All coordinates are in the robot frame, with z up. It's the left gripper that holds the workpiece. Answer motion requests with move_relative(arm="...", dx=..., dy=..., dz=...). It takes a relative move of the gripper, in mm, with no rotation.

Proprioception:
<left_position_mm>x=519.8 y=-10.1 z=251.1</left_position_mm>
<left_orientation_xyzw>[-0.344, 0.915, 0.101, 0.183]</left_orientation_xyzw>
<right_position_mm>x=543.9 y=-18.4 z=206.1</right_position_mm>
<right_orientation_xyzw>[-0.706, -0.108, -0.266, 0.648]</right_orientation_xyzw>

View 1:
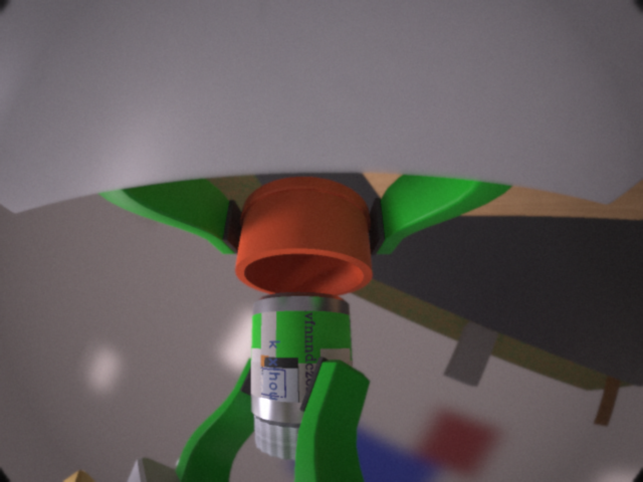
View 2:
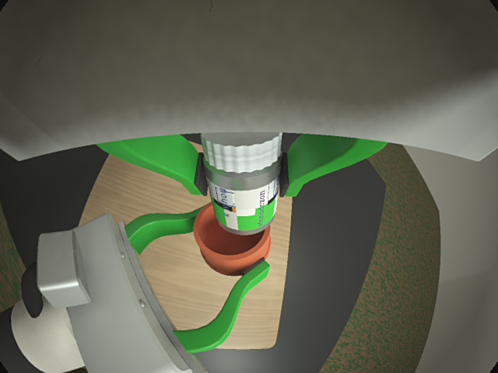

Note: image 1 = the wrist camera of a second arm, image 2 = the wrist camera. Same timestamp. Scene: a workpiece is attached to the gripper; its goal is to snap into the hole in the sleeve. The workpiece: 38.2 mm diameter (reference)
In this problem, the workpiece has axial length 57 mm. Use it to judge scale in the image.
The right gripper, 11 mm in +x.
move_relative(arm="right", dx=11.0, dy=0.0, dz=0.0)
